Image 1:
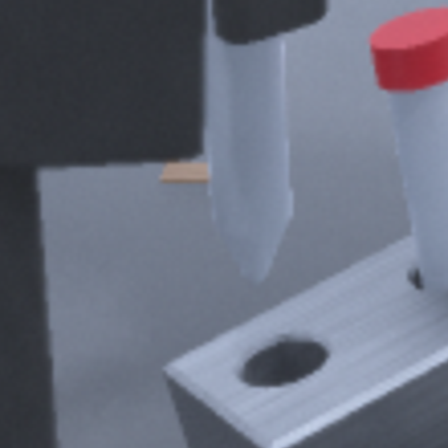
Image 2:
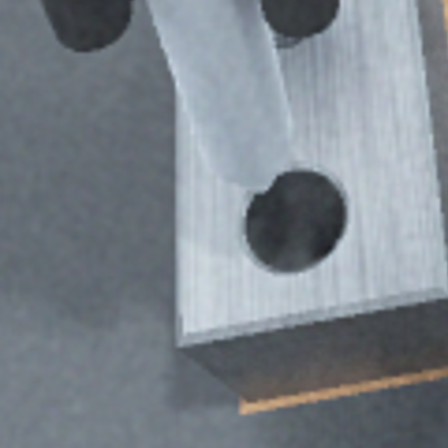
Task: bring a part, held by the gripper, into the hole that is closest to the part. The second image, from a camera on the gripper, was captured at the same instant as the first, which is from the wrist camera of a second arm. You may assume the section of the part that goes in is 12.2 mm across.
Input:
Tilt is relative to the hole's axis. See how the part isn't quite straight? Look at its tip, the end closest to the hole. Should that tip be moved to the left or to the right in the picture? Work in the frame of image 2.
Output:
Right
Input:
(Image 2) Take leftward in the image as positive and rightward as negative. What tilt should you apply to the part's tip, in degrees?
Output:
-7.5°
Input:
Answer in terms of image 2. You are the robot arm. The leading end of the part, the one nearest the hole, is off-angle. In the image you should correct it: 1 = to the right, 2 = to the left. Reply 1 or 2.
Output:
1
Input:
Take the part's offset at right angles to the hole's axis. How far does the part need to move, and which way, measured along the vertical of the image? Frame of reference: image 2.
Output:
1 mm toward the top
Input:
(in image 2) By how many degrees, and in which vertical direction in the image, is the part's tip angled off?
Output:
8.1° down
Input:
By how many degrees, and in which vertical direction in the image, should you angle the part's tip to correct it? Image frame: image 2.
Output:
8.1° up
